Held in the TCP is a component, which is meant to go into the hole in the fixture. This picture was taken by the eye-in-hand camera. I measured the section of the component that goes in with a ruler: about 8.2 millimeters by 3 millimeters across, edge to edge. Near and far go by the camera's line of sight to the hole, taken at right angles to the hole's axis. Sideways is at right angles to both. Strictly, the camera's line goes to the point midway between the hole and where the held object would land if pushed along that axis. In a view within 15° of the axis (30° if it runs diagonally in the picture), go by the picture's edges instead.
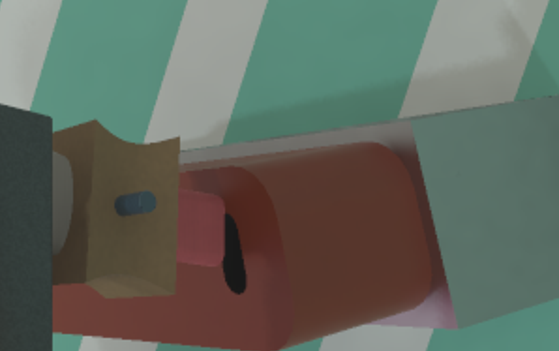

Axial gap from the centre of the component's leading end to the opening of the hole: 1.2 mm
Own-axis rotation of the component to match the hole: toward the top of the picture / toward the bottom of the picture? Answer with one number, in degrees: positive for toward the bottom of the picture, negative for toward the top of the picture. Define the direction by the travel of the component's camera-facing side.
3
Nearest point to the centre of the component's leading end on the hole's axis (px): (222, 254)
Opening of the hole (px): (230, 253)
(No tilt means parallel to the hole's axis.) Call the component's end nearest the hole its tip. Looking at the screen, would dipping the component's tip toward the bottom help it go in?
No
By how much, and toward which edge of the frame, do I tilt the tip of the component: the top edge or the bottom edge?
17° toward the top edge
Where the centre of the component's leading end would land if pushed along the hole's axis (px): (225, 229)
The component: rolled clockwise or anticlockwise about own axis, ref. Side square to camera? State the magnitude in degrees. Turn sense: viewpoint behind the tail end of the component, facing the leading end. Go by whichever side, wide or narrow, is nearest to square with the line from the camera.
9 degrees anticlockwise
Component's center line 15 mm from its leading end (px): (109, 213)
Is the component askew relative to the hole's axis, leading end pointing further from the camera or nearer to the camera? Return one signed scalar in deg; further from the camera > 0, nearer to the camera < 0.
0
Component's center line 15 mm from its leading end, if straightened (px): (114, 253)
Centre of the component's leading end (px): (217, 231)
